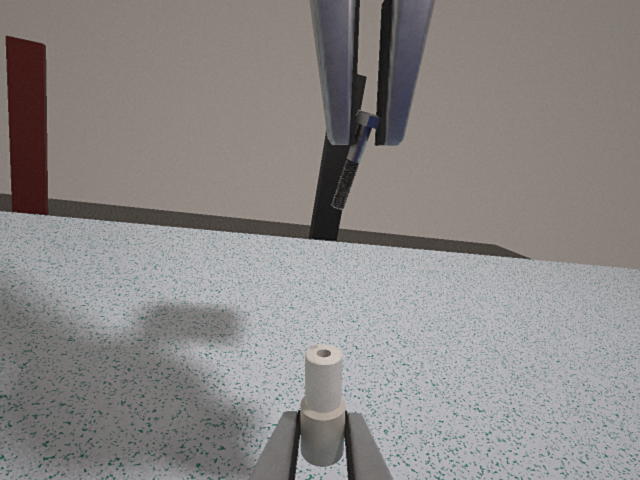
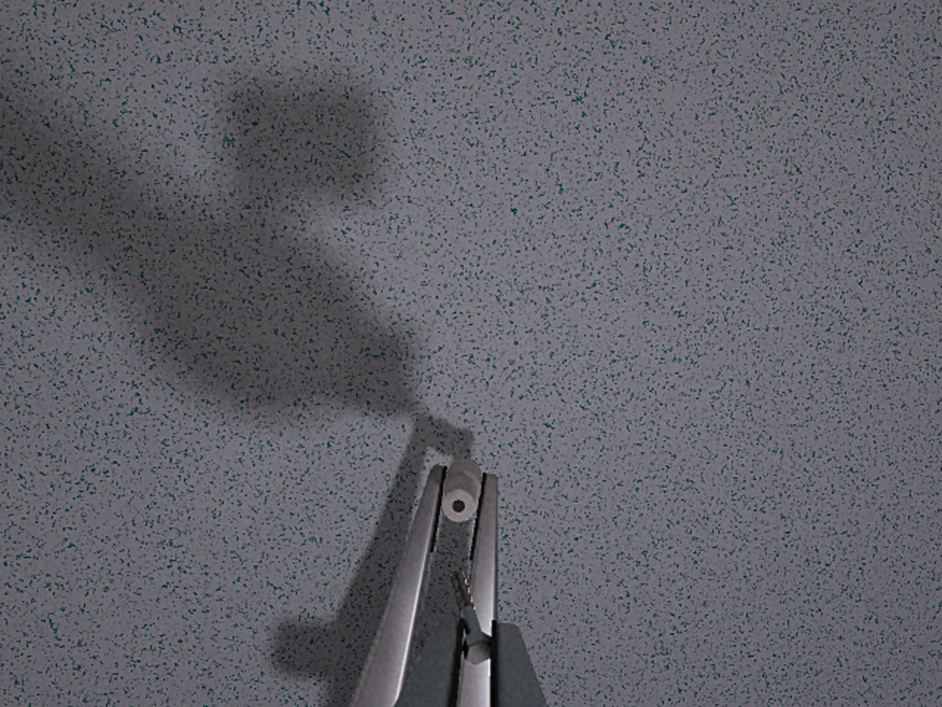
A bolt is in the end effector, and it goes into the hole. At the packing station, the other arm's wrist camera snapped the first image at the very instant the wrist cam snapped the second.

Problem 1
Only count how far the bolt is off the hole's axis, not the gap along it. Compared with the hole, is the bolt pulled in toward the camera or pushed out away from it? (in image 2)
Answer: Pushed out
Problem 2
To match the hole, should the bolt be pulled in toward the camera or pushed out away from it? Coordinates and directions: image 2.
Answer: Pulled in
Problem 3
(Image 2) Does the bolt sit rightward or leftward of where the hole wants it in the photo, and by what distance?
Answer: Rightward, 3.2 mm
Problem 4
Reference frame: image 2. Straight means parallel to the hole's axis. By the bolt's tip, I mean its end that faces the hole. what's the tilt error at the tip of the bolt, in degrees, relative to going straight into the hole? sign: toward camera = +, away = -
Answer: +9°
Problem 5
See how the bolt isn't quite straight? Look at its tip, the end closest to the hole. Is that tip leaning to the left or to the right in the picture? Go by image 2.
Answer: Left
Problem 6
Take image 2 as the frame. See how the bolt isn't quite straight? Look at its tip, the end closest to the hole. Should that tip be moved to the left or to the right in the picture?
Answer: Right
